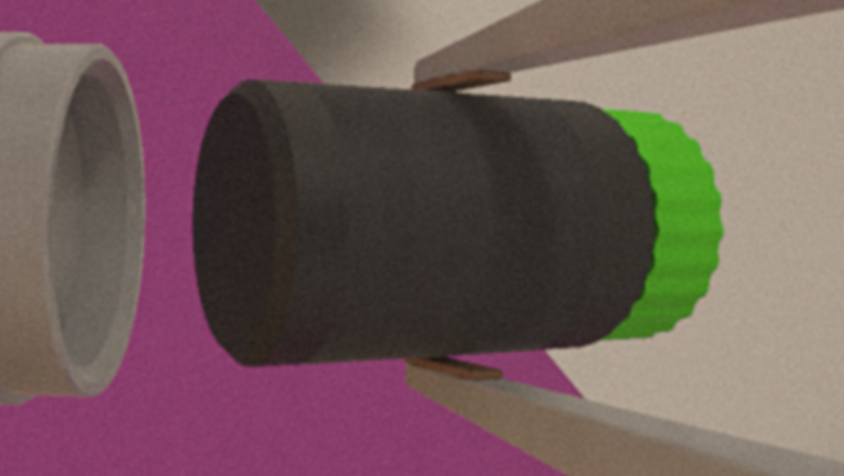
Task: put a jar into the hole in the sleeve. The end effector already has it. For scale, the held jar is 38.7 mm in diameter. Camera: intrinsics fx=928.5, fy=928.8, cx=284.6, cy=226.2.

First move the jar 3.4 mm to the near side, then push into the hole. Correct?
Not yet. That move goes the wrong way. Tilt the jar's back end 27 degrees to the near side, pivoting on its leading end. Shift the jar 3.4 mm to the far side. Then guide it straight in.
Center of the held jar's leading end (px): (228, 223)
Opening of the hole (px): (105, 221)
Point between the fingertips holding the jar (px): (421, 223)
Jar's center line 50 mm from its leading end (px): (535, 224)
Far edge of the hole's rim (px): (139, 222)
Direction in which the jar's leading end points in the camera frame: [-0.93, 0.00, -0.38]
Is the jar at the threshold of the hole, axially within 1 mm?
No
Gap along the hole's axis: 17.9 mm
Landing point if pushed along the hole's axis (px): (98, 220)
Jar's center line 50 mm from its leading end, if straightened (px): (610, 233)
